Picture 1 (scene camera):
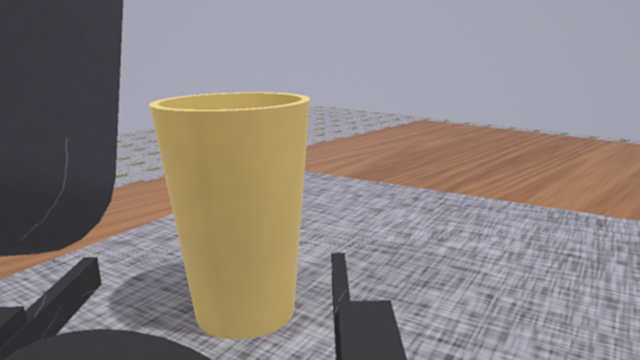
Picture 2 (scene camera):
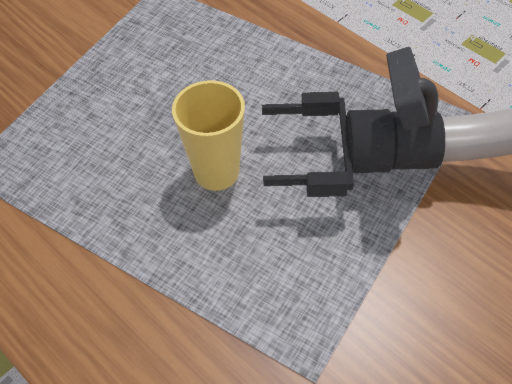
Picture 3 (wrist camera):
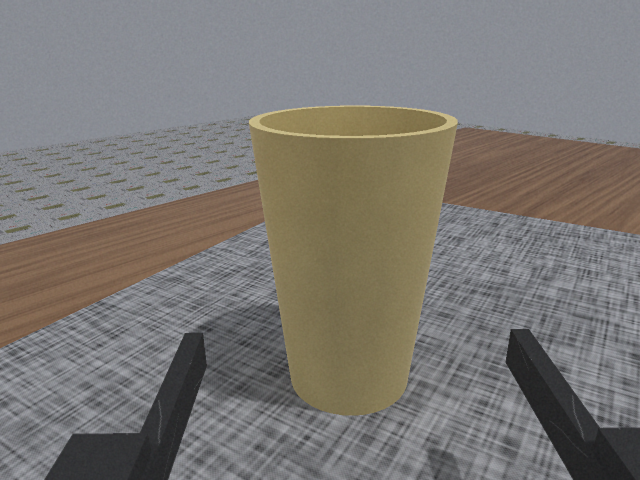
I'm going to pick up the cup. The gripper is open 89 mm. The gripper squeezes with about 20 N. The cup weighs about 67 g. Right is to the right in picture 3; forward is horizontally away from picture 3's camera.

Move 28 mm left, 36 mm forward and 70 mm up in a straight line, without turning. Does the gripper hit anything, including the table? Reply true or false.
true
